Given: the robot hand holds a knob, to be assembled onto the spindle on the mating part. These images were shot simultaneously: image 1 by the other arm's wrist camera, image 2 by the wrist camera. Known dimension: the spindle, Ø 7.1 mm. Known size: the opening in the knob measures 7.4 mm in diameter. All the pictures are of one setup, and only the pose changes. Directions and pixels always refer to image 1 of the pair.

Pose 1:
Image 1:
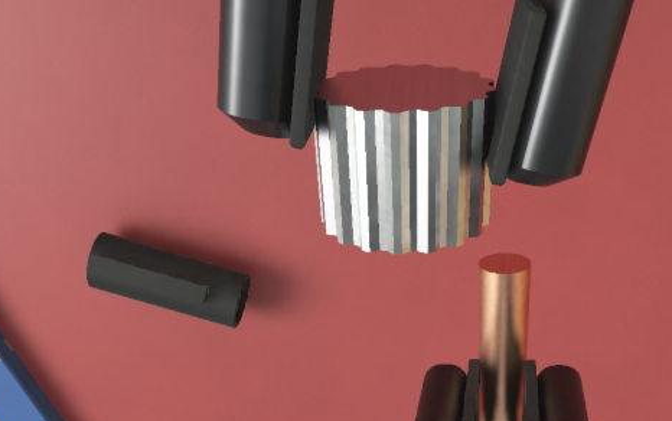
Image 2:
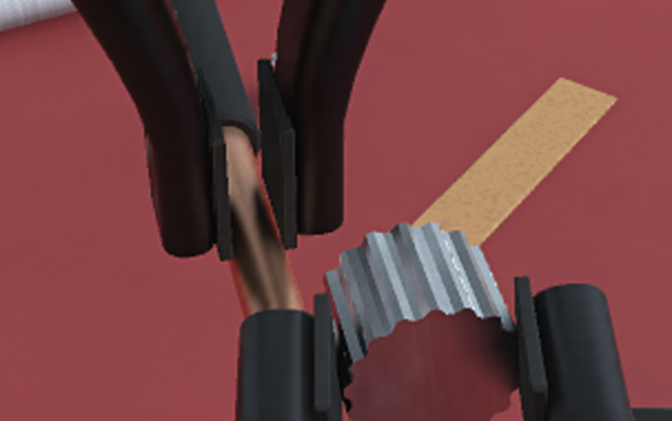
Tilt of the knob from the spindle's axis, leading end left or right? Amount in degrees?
left, 2°

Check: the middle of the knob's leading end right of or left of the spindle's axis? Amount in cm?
left, 1.21 cm

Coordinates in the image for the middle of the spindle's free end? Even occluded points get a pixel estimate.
[504, 263]

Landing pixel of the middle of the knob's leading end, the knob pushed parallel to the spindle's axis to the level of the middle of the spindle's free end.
[410, 315]

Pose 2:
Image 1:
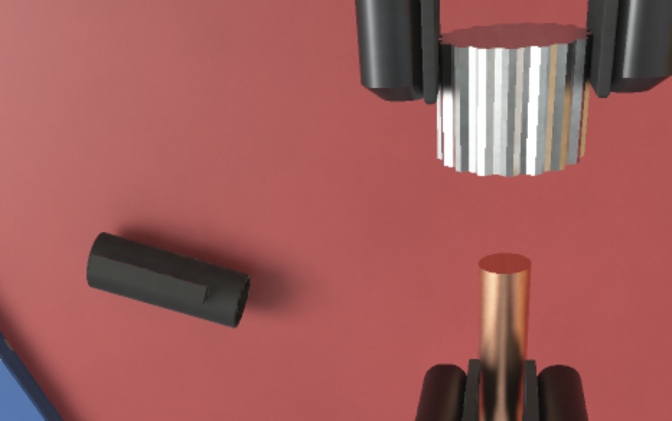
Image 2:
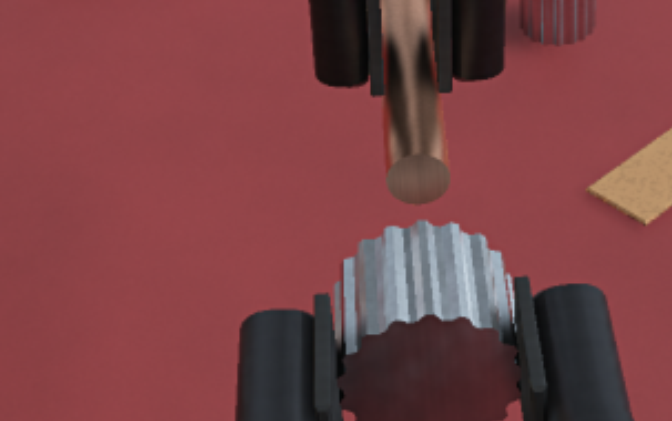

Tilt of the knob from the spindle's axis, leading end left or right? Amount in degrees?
0°

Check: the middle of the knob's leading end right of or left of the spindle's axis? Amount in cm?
right, 0.03 cm

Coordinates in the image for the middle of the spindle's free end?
[504, 263]

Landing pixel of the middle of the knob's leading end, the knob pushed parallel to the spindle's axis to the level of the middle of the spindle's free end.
[507, 251]

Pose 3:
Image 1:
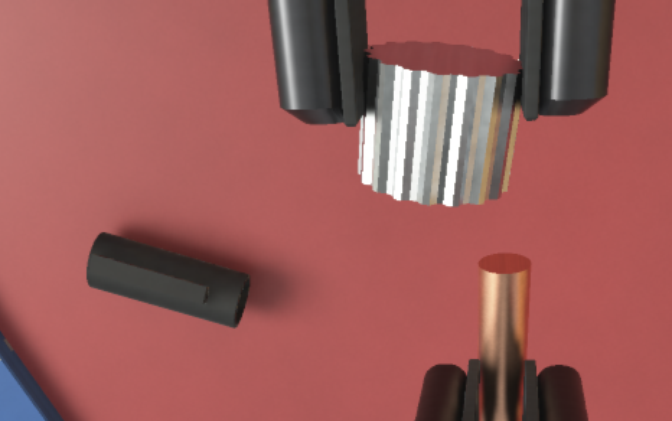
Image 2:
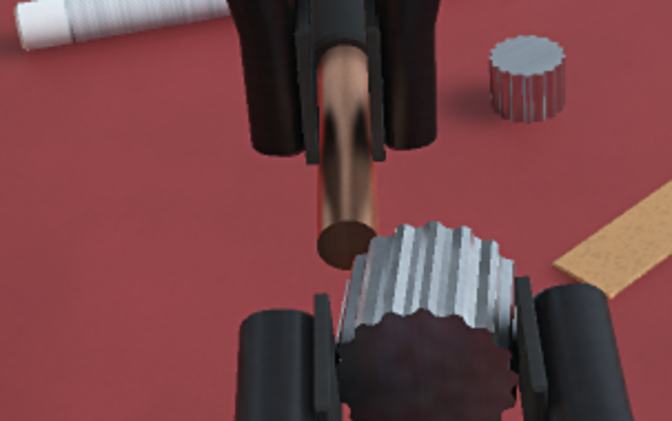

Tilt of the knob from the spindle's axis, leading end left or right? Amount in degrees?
left, 8°

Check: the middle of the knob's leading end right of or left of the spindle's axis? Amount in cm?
left, 0.93 cm

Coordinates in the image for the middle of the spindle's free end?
[504, 263]

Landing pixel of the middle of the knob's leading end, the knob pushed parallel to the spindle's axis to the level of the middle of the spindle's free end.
[435, 271]

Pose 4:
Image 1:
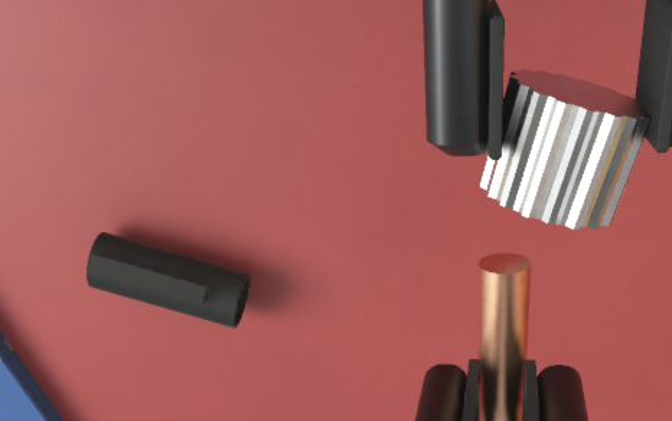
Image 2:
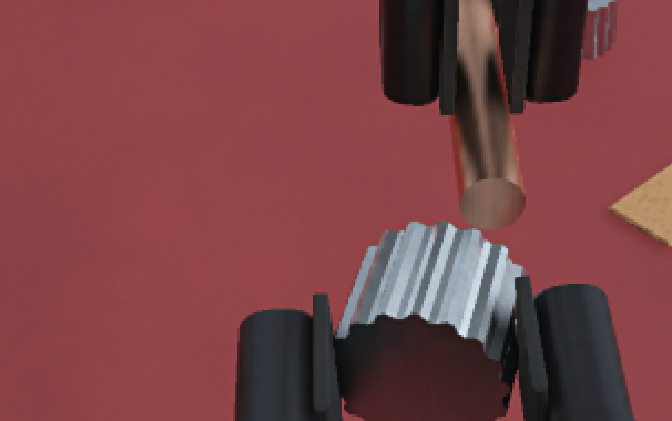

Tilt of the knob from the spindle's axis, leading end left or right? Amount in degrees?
left, 15°

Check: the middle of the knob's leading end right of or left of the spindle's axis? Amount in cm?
right, 0.52 cm

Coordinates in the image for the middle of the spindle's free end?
[504, 263]

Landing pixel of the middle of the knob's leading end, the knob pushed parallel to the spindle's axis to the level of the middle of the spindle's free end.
[543, 245]
